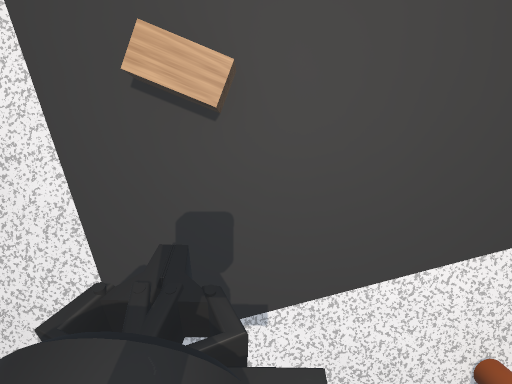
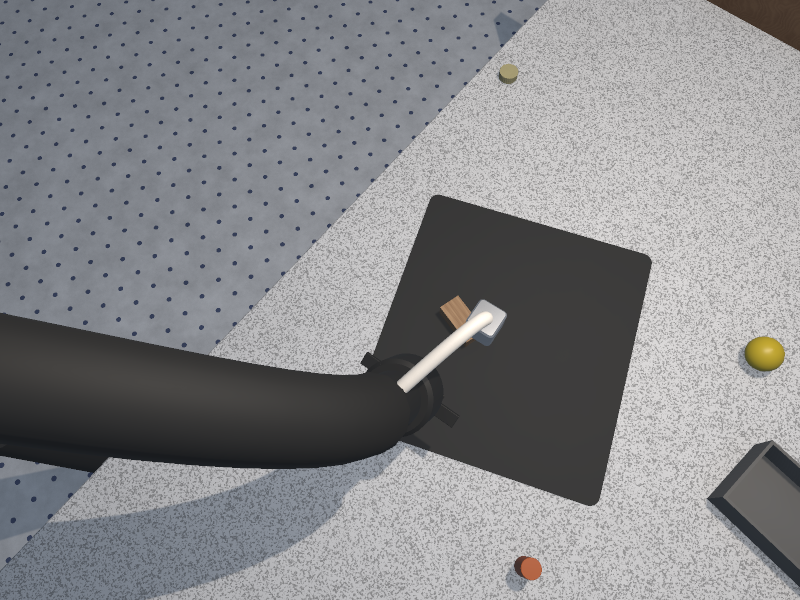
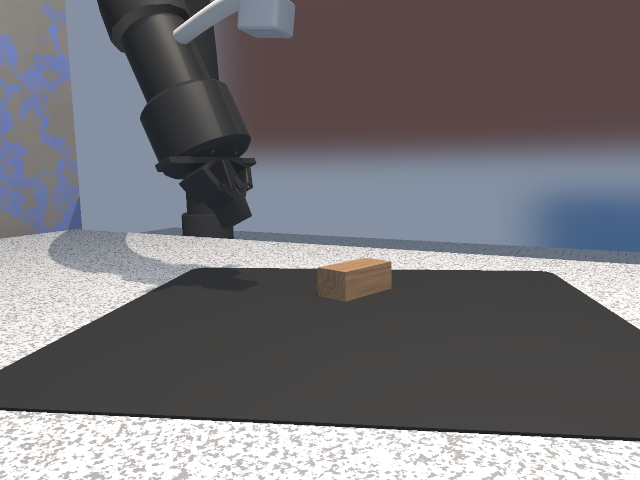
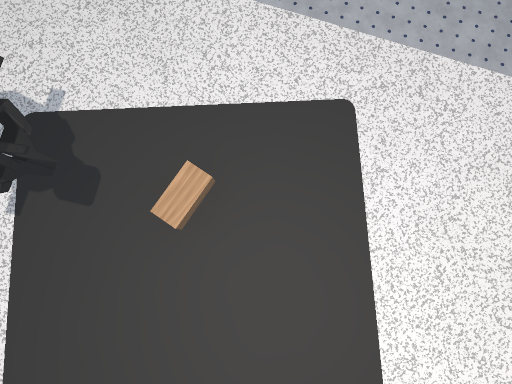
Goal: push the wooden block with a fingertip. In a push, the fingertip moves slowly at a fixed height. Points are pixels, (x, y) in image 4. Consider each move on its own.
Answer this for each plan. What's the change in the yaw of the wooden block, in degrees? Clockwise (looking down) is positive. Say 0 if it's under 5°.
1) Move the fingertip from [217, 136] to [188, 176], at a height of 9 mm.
-22
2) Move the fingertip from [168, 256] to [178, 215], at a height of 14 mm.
0
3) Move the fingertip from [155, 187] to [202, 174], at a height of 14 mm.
27
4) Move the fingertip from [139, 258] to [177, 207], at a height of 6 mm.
0
